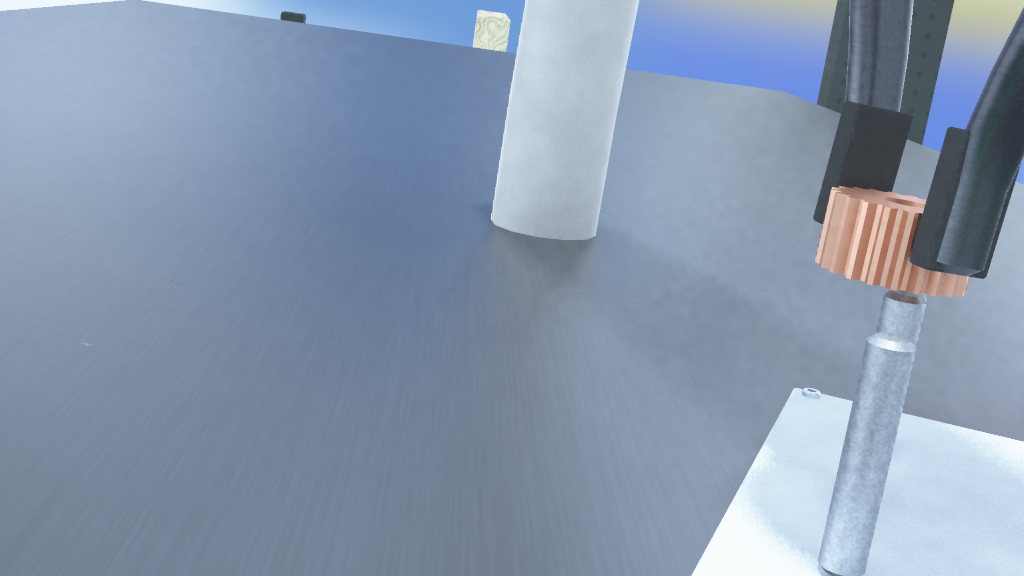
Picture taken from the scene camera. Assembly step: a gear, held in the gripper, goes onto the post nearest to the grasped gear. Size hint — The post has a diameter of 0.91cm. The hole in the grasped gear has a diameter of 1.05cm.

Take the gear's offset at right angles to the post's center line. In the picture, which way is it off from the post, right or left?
left
